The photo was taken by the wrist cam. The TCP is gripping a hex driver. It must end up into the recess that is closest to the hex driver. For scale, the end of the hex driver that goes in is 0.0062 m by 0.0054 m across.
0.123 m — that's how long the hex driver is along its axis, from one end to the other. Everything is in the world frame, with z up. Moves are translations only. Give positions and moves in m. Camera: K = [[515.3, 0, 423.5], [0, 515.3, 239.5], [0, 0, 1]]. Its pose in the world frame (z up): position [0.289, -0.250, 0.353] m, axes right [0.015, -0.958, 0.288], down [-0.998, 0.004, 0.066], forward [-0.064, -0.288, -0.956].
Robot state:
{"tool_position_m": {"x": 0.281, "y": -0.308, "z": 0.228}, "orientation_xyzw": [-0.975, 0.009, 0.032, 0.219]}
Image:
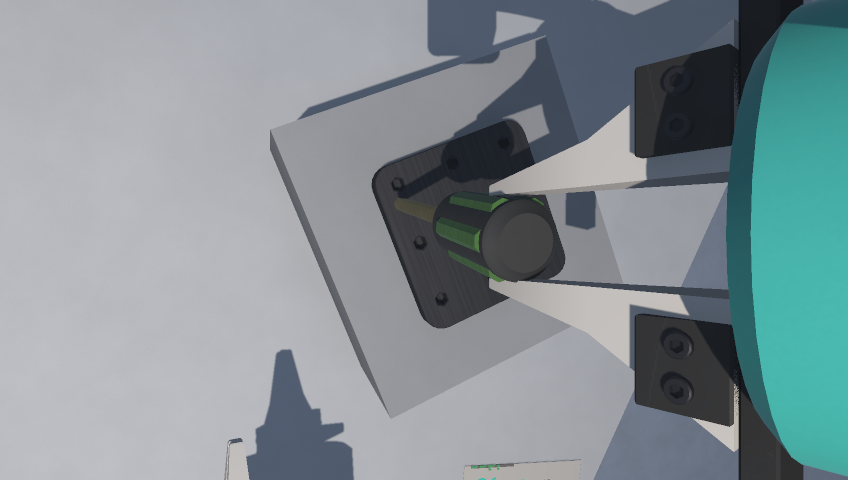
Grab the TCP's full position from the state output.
{"x": 0.281, "y": -0.308, "z": 0.228}
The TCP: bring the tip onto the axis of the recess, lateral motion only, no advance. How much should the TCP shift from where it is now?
{"x": 0.010, "y": -0.004, "z": 0.000}
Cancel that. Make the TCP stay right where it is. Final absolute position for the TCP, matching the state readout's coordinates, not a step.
{"x": 0.281, "y": -0.308, "z": 0.228}
